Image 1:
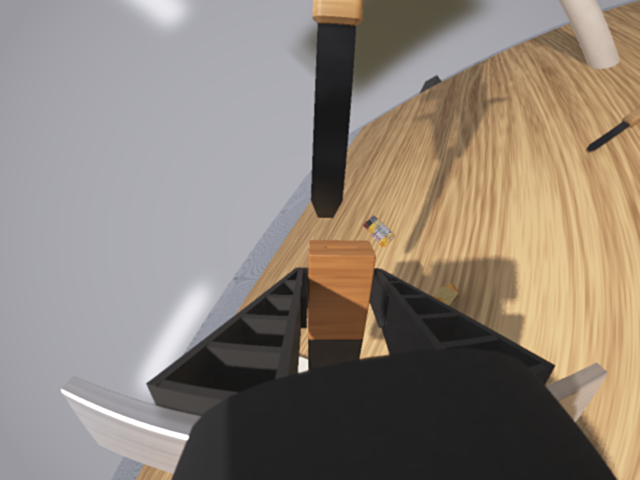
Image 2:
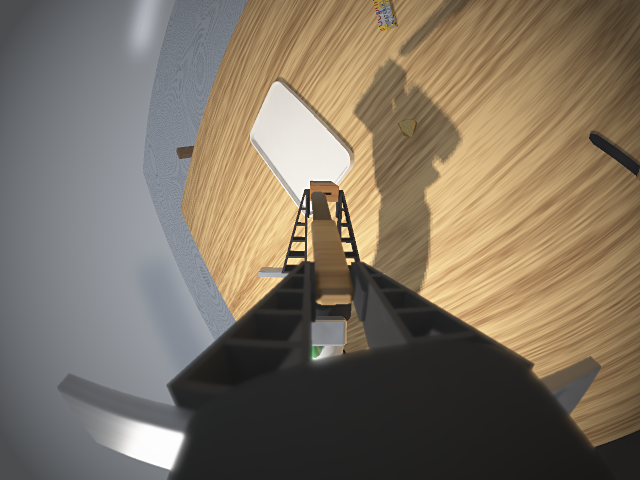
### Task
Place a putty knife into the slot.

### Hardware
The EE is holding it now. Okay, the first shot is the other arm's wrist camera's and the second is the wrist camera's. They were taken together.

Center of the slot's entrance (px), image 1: (341, 247)
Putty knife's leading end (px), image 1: (325, 217)
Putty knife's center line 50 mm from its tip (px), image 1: (333, 92)
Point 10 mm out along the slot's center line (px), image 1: (342, 224)
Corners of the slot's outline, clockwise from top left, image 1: (324, 245), (357, 246), (357, 248), (325, 248)
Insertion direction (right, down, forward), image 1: [-0.02, 0.92, 0.40]
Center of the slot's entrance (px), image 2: (324, 193)
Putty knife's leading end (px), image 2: (317, 191)
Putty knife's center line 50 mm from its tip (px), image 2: (321, 211)
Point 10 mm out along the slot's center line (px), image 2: (325, 194)
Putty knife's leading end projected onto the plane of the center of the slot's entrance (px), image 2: (317, 190)
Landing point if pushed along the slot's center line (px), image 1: (324, 244)
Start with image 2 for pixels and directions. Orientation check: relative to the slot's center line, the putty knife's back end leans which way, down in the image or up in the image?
Down
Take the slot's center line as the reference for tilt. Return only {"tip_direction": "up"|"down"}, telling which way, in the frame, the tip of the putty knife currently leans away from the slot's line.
{"tip_direction": "up"}
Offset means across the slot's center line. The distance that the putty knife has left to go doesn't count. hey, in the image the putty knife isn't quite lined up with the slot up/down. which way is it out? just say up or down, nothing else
up
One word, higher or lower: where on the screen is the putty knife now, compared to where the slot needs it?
higher
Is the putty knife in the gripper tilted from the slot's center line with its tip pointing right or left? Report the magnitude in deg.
Left, 1°
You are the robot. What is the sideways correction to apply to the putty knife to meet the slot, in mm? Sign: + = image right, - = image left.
+7 mm
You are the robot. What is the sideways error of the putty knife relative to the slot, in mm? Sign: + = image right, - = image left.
-7 mm
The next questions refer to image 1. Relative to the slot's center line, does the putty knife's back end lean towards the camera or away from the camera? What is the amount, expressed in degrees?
Towards, 11°
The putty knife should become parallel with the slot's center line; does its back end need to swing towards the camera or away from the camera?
Away
